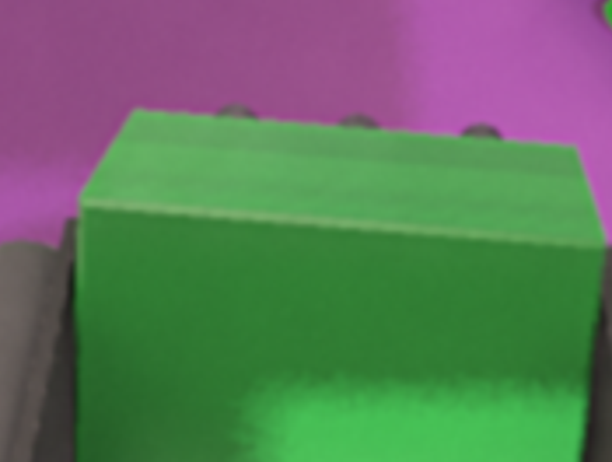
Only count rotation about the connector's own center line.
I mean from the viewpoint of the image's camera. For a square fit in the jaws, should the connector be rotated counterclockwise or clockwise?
Counterclockwise
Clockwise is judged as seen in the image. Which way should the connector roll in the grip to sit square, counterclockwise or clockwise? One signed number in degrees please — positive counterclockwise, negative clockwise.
4
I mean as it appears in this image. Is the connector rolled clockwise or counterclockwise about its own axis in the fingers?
Clockwise
